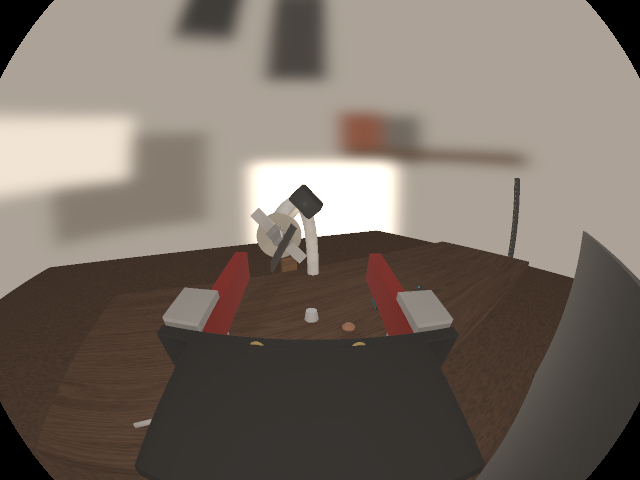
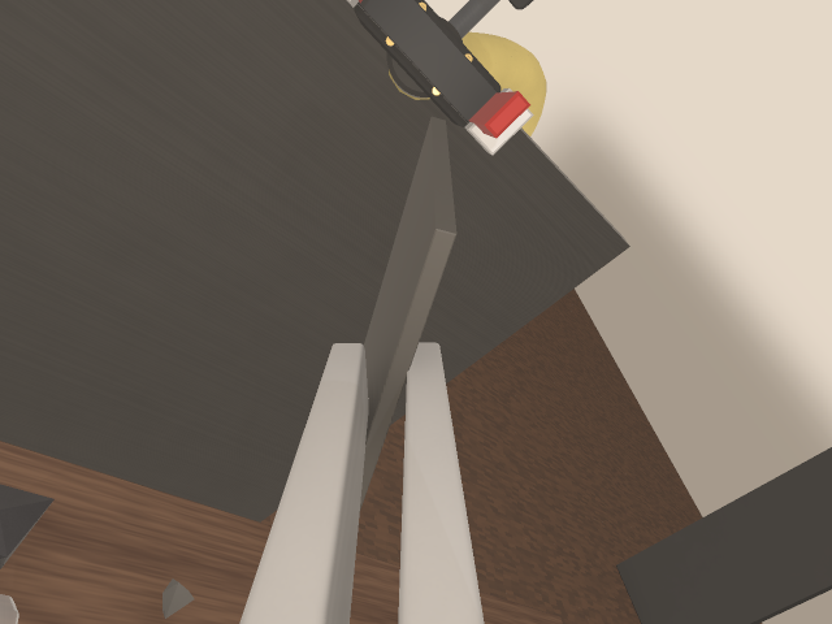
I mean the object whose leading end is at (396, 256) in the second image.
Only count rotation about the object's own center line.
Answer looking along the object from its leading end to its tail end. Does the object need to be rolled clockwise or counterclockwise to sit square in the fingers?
Clockwise
